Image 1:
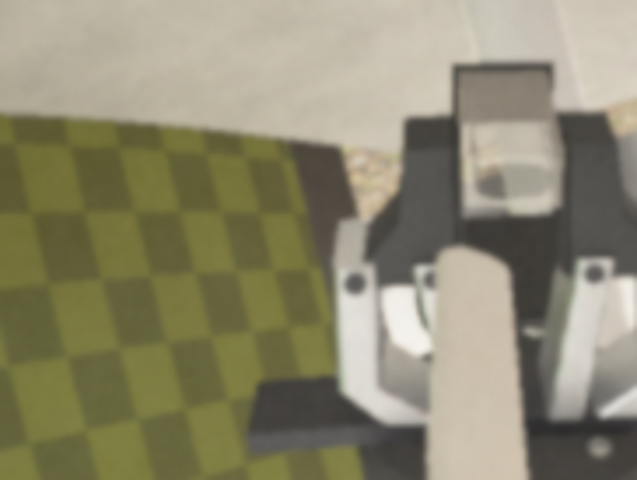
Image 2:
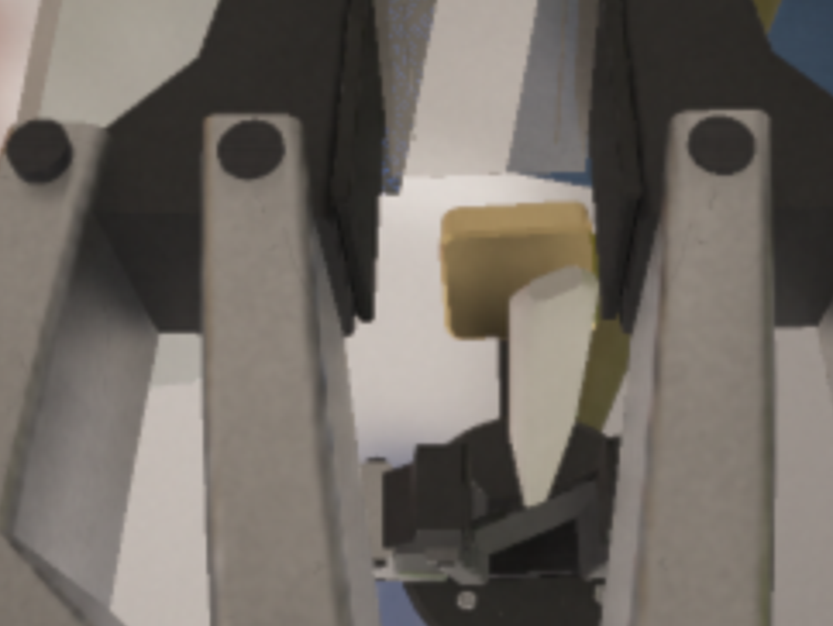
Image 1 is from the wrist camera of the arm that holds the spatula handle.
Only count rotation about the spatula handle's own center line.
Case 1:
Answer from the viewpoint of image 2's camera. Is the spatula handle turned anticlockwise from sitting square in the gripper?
Yes
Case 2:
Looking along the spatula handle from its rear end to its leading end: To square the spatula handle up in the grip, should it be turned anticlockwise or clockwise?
Anticlockwise
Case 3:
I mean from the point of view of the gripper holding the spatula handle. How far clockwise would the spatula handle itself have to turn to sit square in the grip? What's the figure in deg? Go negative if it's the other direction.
-22
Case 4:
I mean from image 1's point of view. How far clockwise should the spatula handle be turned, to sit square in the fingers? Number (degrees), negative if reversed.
-22
